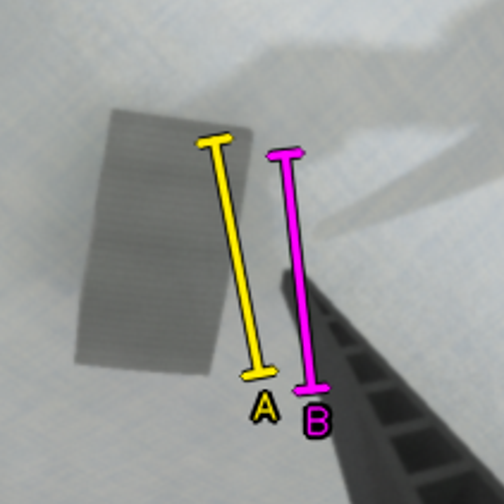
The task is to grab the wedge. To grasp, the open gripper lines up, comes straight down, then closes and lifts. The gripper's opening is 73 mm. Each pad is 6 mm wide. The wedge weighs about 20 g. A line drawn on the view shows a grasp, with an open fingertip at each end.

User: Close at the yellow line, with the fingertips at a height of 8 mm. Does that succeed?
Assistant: No.
